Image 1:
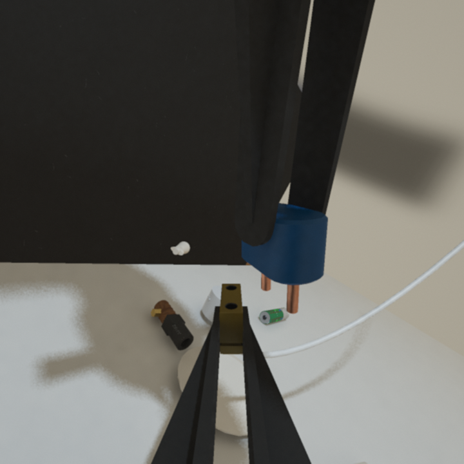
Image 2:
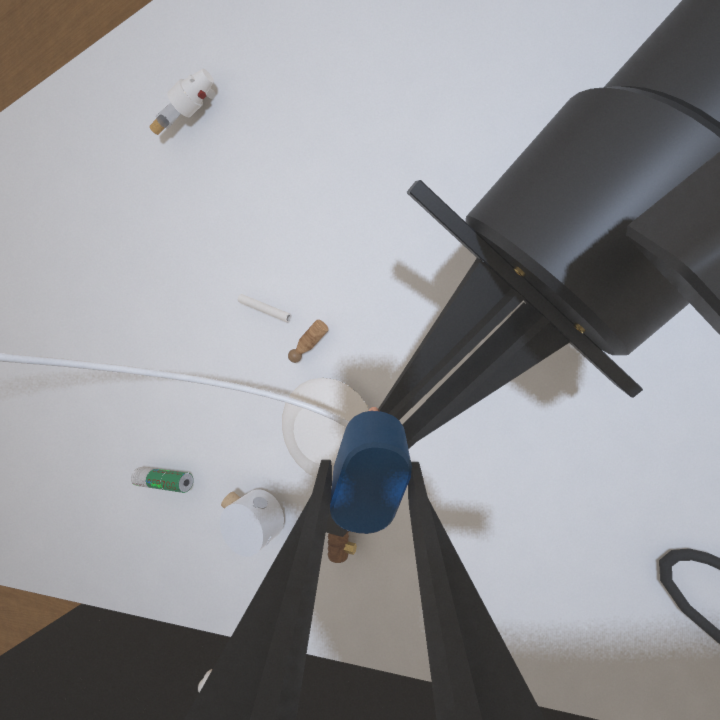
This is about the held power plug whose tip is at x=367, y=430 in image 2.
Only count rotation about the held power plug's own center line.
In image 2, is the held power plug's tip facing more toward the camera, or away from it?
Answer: Away
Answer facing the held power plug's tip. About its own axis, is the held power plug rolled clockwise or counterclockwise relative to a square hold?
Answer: Counterclockwise
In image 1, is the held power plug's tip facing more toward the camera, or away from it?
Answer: Away
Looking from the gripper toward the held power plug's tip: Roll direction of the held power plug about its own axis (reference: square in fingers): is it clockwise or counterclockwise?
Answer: Clockwise
